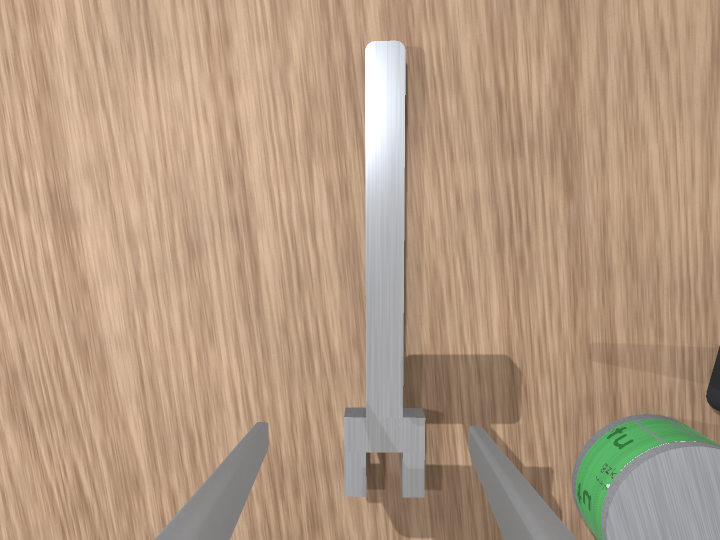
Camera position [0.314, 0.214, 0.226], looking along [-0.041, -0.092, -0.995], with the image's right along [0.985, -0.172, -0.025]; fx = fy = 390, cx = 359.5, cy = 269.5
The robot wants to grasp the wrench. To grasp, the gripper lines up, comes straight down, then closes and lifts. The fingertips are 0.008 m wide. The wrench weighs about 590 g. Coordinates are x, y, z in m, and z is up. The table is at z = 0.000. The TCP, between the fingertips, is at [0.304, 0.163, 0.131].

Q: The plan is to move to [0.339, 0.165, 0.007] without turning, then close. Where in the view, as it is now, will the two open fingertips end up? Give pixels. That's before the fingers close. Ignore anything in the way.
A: [383, 307] and [473, 308]

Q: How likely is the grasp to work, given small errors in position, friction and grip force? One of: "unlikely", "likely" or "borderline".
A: unlikely

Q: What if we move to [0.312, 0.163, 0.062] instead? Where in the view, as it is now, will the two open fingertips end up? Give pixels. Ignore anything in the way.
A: [328, 348] and [446, 350]

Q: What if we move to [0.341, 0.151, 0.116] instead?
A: [410, 427] and [585, 430]

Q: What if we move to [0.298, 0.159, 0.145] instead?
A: [228, 483] and [458, 488]
